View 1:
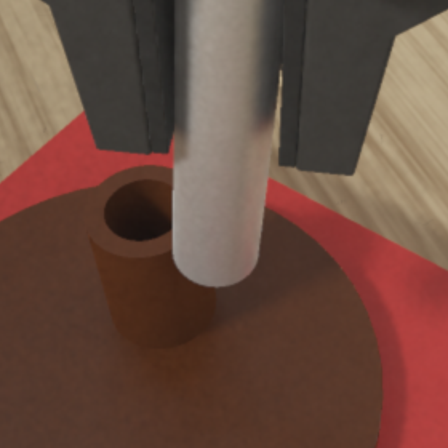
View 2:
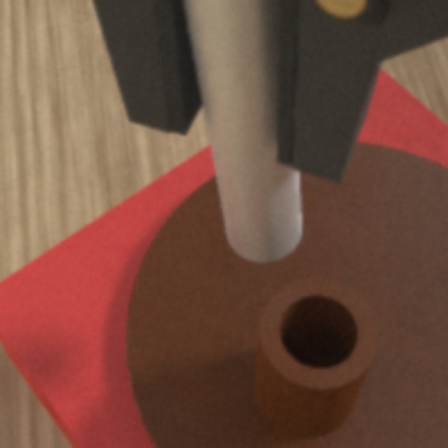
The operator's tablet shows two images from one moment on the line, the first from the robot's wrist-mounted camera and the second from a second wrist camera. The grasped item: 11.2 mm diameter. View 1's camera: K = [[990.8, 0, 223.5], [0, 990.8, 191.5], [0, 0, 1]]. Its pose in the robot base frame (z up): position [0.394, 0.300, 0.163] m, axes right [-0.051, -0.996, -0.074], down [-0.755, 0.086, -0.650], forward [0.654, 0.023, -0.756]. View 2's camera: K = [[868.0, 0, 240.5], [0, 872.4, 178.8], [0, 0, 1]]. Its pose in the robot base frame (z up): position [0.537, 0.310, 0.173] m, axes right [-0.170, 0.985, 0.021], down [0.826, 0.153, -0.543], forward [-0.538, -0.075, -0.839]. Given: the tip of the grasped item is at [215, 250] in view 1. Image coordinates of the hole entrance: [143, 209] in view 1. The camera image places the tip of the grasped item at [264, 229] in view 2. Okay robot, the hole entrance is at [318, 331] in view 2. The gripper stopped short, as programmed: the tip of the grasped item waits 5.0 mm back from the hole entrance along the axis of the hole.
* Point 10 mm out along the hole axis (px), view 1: [133, 162]
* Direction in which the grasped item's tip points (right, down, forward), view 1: [-0.04, 0.62, 0.78]
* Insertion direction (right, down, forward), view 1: [0.07, 0.65, 0.76]
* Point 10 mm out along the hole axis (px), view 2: [325, 302]
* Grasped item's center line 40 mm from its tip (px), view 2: [241, 34]
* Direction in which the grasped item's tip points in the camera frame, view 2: [0.09, 0.59, 0.80]
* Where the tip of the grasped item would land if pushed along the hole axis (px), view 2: [262, 246]
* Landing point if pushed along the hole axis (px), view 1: [218, 273]
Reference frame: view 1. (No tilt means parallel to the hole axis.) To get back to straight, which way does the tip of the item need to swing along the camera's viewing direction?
Toward the camera
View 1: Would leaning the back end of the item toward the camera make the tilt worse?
Yes
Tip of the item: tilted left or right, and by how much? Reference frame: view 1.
Left by 6.3°
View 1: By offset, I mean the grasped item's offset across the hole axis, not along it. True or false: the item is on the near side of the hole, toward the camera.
True
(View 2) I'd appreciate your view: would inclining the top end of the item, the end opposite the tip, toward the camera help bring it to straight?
Yes
